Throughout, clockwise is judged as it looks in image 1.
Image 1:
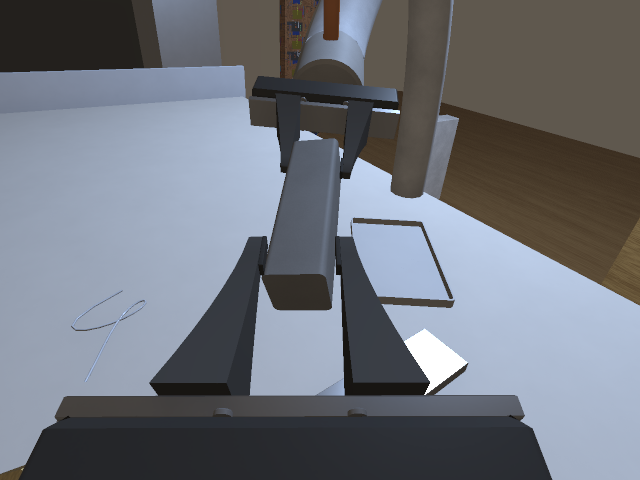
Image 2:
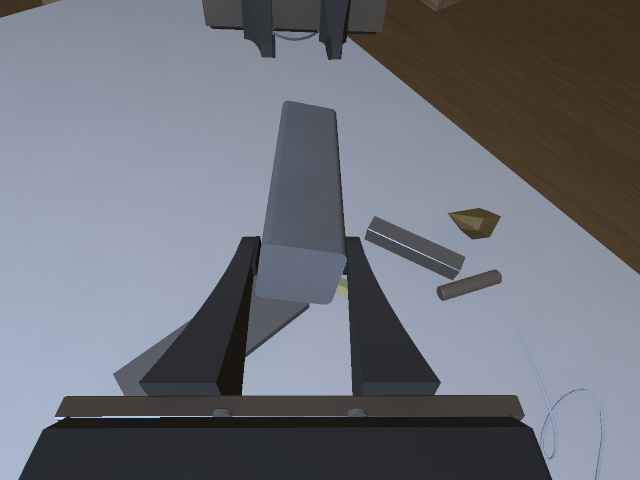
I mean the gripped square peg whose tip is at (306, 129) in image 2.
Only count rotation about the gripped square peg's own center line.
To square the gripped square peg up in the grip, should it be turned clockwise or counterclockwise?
Clockwise

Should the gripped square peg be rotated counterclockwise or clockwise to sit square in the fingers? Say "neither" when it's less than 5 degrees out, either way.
Clockwise
